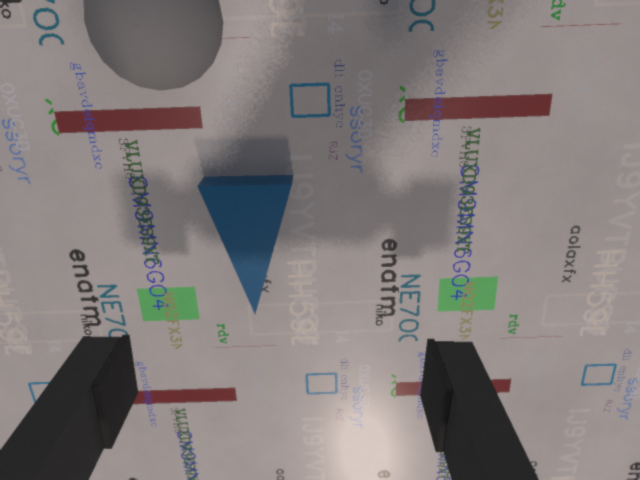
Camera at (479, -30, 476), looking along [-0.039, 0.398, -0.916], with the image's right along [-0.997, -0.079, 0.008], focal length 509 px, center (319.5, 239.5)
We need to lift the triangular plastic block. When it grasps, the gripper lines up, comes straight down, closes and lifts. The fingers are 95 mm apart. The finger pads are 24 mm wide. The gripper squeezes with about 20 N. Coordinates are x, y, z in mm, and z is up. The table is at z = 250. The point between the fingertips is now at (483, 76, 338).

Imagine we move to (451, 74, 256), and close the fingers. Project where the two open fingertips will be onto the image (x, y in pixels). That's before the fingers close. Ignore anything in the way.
(257, 257) and (455, 260)

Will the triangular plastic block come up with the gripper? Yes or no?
No

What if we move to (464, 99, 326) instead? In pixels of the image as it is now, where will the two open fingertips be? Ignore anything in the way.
(200, 398) and (455, 401)

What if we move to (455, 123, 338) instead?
(220, 473) and (477, 475)

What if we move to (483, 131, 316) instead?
(160, 441) and (391, 443)

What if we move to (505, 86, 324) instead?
(86, 360) and (350, 363)
